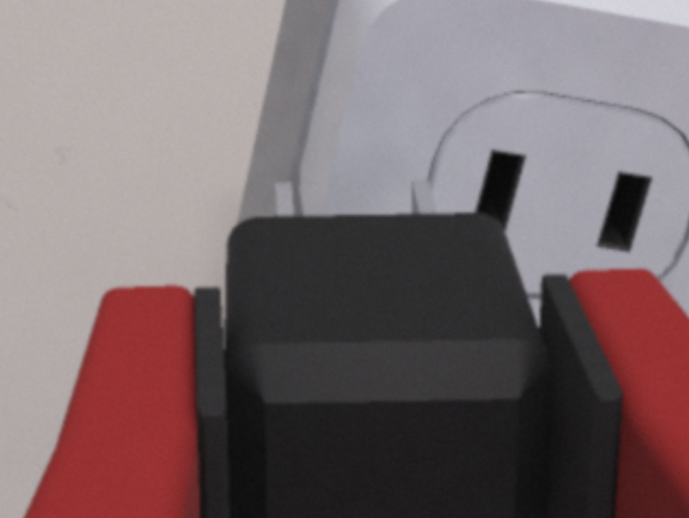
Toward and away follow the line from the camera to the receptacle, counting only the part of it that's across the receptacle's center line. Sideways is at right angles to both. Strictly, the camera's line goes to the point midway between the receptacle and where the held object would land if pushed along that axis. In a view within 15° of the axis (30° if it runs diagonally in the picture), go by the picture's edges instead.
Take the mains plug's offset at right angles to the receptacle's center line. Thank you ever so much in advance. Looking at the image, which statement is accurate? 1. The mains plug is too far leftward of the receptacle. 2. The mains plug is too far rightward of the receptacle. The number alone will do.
1

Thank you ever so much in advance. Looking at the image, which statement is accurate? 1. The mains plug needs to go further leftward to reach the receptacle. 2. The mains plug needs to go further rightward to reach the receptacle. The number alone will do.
2

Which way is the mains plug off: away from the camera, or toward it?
toward

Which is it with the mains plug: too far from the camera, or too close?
Too close to the camera, 8.8 mm.

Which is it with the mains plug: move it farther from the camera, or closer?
Move it farther from the camera, 8.8 mm.

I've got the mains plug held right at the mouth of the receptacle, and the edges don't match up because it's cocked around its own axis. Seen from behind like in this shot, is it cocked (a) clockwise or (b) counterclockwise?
b

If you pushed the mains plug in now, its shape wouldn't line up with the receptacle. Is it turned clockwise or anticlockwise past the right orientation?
It's turned anticlockwise past it.

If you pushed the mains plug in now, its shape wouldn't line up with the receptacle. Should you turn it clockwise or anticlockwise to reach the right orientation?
Turn it clockwise.
